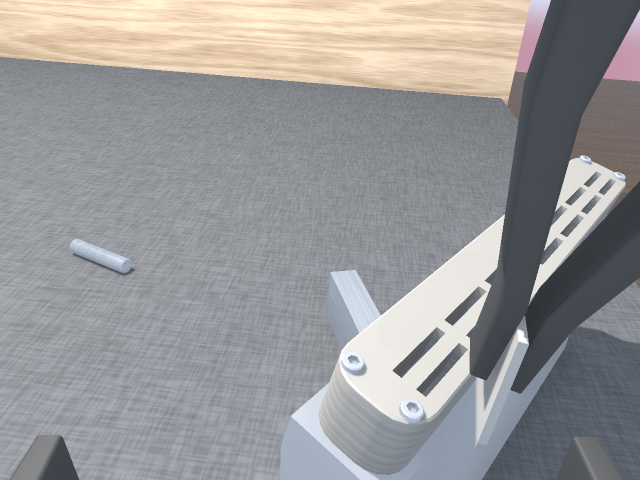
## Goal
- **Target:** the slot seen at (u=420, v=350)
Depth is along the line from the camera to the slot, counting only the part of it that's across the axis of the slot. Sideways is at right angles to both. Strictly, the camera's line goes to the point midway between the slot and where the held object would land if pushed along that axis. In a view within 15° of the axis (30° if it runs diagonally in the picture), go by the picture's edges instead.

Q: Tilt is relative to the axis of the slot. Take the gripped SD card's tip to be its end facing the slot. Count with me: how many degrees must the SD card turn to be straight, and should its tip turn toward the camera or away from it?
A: 4.7 degrees, away from the camera.
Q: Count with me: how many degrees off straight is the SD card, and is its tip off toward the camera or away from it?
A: 4.7 degrees, toward the camera.
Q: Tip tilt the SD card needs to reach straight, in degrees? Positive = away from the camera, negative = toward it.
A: +4.7°
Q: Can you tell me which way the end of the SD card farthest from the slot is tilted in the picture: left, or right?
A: Left
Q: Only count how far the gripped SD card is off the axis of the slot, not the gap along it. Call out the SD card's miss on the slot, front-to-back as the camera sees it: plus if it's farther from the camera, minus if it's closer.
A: -10.5 mm
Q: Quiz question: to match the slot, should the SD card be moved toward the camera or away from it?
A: Away from it
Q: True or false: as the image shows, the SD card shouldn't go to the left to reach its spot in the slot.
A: False
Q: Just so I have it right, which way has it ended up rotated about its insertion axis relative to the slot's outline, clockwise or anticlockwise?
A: Anticlockwise
